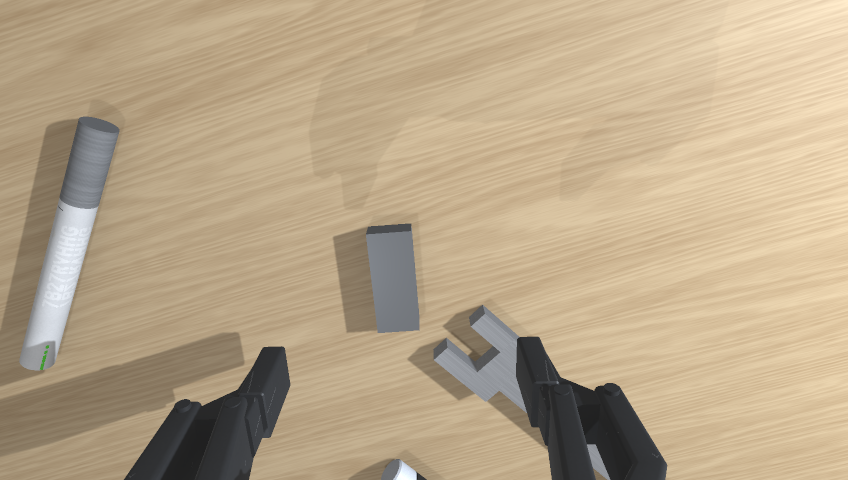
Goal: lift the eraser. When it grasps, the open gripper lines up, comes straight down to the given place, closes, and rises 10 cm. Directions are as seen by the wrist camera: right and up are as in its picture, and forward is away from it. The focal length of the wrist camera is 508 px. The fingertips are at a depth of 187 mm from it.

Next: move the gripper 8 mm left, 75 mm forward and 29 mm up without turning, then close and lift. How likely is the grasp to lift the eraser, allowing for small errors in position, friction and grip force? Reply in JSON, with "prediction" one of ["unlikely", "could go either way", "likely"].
{"prediction": "likely"}
